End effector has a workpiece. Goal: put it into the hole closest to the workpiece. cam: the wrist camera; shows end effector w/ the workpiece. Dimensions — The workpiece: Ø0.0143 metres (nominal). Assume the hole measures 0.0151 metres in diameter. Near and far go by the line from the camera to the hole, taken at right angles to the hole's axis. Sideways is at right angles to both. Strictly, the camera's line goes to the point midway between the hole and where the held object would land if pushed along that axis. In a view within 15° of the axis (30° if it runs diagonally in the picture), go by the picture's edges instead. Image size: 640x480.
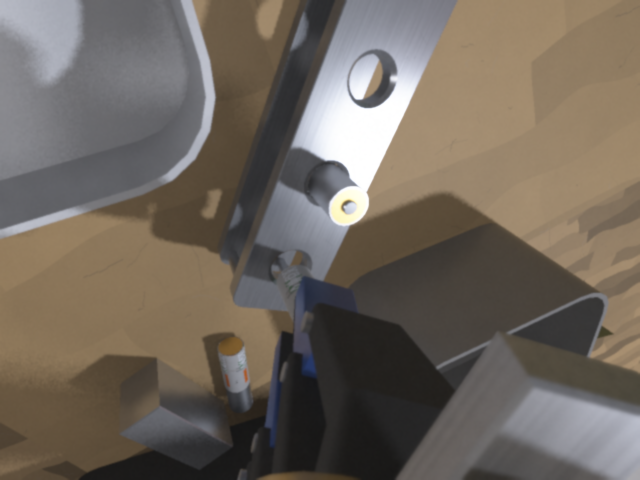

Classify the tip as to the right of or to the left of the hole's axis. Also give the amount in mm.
0.9 mm left
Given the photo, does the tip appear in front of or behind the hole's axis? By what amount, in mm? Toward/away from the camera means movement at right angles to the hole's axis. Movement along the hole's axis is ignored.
0.4 mm behind
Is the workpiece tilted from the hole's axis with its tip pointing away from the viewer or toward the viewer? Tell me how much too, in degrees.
0 deg
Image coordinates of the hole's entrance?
x=290, y=268
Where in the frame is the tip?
x=293, y=279
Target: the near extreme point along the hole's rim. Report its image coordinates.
x=283, y=255
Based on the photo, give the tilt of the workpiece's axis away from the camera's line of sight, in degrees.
41
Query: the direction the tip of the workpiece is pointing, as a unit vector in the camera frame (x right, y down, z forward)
[-0.35, -0.52, 0.78]
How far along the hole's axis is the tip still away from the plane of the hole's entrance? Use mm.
6.2 mm
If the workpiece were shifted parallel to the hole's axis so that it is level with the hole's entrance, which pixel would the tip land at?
x=289, y=270
